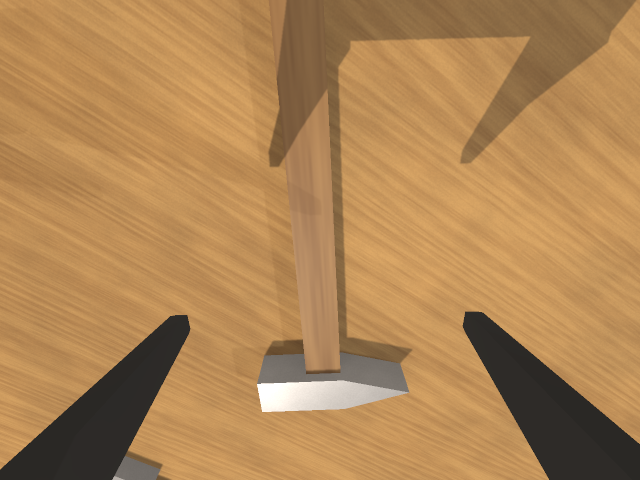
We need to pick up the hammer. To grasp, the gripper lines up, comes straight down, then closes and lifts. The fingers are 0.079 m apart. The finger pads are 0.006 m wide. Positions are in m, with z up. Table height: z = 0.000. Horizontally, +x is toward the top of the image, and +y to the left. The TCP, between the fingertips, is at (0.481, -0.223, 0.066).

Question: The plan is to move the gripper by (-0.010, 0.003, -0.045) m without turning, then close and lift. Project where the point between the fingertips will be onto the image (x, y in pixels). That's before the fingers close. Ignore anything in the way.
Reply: (317, 275)

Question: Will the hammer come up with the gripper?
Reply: No.
